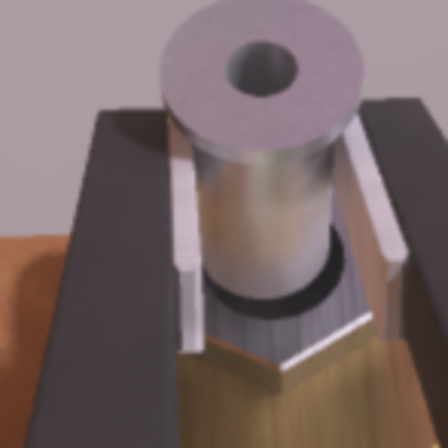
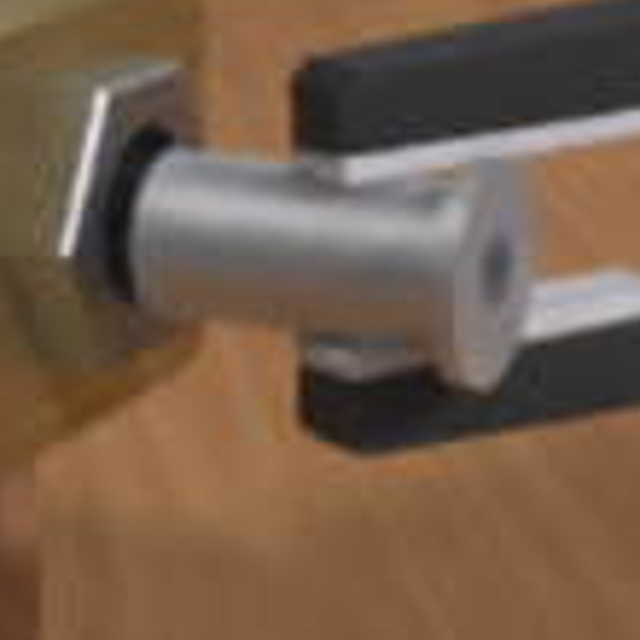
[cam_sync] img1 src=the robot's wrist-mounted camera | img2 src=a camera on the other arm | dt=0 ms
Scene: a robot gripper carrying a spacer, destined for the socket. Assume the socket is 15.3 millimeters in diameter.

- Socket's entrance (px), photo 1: (272, 257)
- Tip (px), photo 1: (263, 243)
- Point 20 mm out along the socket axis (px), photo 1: (272, 143)
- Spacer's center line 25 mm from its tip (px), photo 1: (261, 92)
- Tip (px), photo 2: (169, 232)
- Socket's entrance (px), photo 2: (146, 218)
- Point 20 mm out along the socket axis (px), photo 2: (371, 246)
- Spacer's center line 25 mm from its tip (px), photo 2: (455, 268)
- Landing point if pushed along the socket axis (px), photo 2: (144, 229)
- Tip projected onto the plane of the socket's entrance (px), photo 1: (263, 255)
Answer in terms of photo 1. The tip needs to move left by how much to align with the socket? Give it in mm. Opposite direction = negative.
-0.9
